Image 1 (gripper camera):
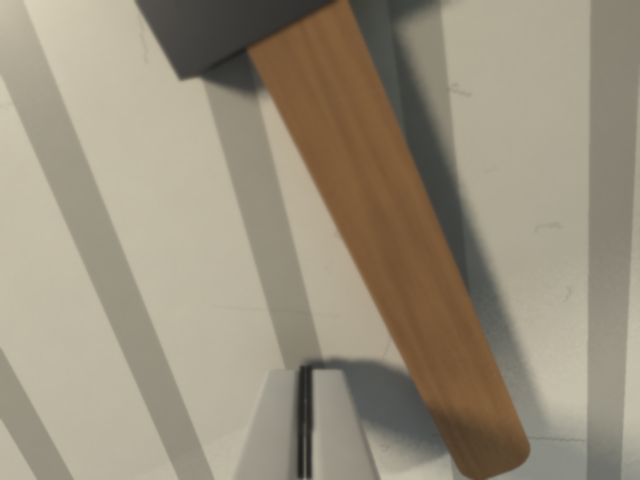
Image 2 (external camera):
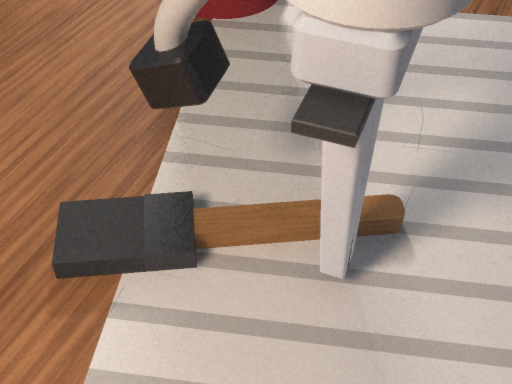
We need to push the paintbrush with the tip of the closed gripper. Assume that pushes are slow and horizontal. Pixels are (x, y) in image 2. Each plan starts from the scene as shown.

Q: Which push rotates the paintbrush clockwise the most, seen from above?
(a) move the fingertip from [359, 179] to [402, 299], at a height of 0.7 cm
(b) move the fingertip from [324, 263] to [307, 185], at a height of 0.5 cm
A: (a)
